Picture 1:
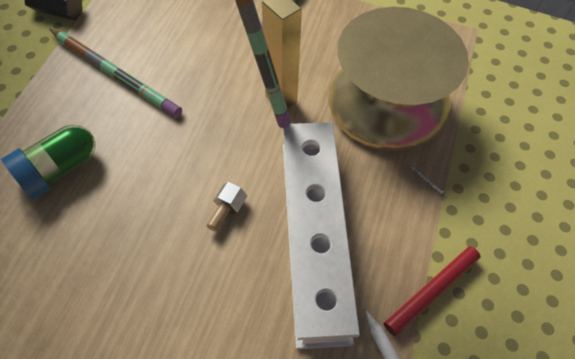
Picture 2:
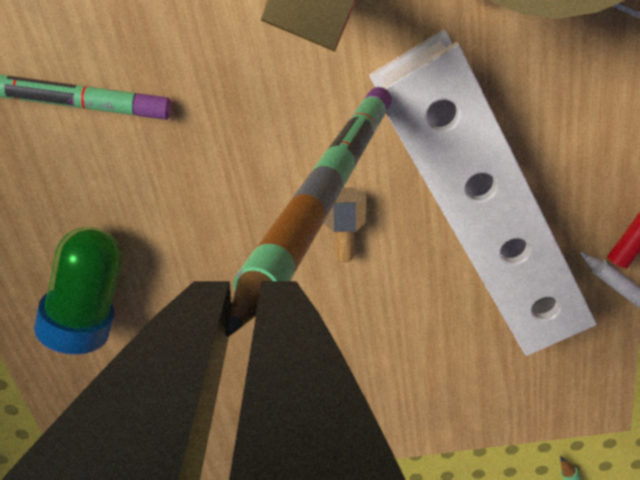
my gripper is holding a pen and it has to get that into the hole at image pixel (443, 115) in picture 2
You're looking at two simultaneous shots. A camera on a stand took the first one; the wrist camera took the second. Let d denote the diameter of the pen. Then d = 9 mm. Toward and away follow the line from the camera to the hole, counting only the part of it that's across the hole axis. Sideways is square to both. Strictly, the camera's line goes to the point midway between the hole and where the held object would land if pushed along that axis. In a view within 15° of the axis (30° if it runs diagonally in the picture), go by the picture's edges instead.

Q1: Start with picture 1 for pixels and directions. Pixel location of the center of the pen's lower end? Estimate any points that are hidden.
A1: (284, 124)

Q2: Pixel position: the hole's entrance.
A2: (311, 147)

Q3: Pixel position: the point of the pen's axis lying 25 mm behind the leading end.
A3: (275, 97)

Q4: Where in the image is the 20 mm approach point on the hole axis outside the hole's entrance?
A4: (313, 129)

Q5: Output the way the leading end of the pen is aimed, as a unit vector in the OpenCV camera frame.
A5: [0.21, 0.58, 0.79]

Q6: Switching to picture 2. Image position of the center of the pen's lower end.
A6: (379, 98)

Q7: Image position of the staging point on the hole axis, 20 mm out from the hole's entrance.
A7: (453, 133)

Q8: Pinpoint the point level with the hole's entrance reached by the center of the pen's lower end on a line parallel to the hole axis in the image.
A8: (379, 97)

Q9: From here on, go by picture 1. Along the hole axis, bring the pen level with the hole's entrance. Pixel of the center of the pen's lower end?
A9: (284, 125)

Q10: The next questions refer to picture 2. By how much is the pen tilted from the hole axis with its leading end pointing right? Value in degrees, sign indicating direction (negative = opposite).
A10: 13

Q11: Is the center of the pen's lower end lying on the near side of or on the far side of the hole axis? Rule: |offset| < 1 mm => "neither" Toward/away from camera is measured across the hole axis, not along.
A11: Near side

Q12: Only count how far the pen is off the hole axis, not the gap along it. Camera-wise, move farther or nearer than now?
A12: Farther

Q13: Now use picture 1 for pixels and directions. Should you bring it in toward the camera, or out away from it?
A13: In toward the camera
